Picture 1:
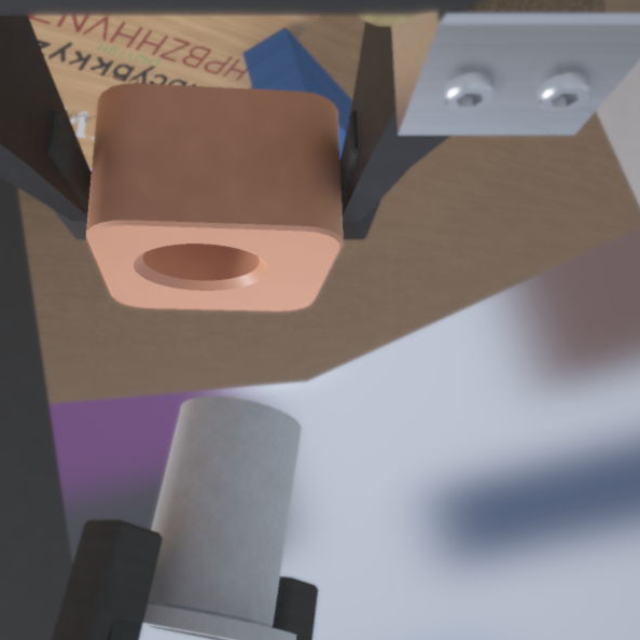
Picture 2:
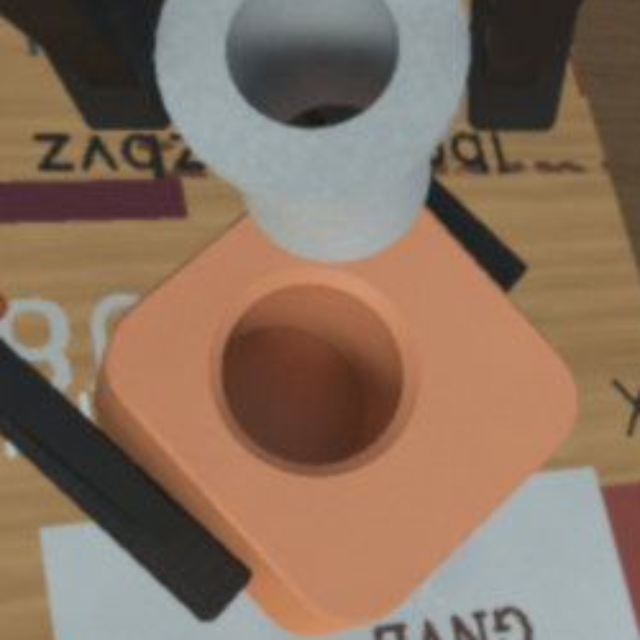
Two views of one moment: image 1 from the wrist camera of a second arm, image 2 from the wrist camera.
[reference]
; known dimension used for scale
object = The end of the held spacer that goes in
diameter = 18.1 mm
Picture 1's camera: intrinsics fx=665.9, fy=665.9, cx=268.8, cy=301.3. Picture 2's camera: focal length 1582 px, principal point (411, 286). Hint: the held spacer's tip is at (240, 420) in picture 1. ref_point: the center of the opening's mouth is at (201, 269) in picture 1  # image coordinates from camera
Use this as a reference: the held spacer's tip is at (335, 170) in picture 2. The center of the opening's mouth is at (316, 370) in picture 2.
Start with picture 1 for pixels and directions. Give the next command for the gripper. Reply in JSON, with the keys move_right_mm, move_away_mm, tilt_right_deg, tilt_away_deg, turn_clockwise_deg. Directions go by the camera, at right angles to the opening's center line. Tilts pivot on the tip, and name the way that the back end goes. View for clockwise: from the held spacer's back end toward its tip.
{"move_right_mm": -6.8, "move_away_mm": 11.9, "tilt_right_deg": 10, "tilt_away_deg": 10, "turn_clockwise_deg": 0}
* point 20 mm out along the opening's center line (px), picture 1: (198, 381)
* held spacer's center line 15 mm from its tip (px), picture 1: (220, 524)
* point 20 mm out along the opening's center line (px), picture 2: (353, 327)
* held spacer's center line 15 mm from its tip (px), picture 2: (324, 112)
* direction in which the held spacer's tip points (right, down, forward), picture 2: [0.01, 0.26, 0.96]
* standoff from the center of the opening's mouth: 27.9 mm
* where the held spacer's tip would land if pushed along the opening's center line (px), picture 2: (286, 252)
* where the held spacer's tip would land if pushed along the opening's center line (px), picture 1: (242, 244)

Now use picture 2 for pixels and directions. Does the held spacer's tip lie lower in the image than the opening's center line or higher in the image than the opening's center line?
higher

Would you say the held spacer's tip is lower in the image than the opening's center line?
no
